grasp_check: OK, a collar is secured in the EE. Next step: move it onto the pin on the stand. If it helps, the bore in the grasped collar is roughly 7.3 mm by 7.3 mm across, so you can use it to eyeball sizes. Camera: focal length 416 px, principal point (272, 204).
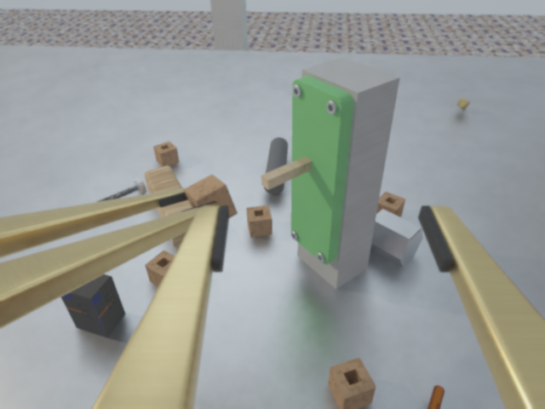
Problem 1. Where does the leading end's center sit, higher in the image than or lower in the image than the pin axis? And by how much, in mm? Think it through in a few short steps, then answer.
Leading end at (224, 193), pin at (264, 182)
Gap along the axis ≈ 24.9 mm
Pushed straight on, it lands at (264, 176)
Its miss has a component of 5.8 px toward the top of the picture
Scale that way ≈ 1.87 px/mm
Offset = 5.8 / 1.87 = 3.1 mm
=> 3.1 mm higher

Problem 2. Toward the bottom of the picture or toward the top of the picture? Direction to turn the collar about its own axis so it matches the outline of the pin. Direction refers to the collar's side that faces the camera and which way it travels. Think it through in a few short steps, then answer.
Across its leading end, its midline runs from (218, 178) to (230, 207)
Matched to the pin, that would run from (220, 180) to (229, 206)
So it's rolled about 12° toward the top of the picture
=> down

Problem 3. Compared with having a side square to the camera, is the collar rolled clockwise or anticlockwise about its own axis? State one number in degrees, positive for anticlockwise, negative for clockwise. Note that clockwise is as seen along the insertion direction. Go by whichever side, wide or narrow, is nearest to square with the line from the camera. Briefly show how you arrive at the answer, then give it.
Across its leading end, its midline runs from (218, 178) to (230, 207)
Square to the camera, that would run from (216, 177) to (233, 208)
So it's rolled about 29° clockwise
=> -29

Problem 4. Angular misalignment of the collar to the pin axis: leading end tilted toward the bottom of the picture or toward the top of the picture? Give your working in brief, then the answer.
Leading end at (224, 193)
10 mm back along its center line: (207, 203)
If it were straight, that would be at (207, 200)
The difference has a component of 2.0 px toward the bottom of the picture
At about 2.03 px/mm, that's 2.0 / 2.03 = 1.0 mm
Its rear end leans asin(1.0 / 10) = 6° that way, so its leading end points toward the top of the picture
=> up

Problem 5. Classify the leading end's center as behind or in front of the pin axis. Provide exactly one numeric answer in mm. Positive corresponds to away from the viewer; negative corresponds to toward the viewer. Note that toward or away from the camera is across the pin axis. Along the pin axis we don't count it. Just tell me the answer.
-3.0

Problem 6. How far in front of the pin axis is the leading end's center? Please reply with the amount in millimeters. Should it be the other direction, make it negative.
3.0

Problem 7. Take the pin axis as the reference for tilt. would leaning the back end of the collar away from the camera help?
no

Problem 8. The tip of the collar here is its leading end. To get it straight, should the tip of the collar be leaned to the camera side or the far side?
Lean it 10° to the far side.

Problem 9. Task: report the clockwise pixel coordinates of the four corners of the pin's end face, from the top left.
(261, 175), (267, 180), (268, 189), (261, 184)

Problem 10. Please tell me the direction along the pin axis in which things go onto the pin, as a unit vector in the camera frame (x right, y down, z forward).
[0.80, -0.38, 0.47]

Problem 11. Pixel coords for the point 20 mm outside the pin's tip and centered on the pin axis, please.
(233, 196)

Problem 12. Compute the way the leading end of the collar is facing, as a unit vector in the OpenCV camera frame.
[0.82, -0.49, 0.30]
